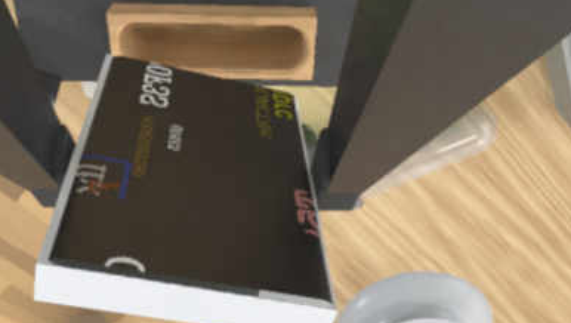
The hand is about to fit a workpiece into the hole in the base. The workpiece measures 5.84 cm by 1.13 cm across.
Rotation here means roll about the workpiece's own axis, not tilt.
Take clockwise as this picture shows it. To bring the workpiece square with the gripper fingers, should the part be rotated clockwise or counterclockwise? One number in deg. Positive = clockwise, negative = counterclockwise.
-13.1
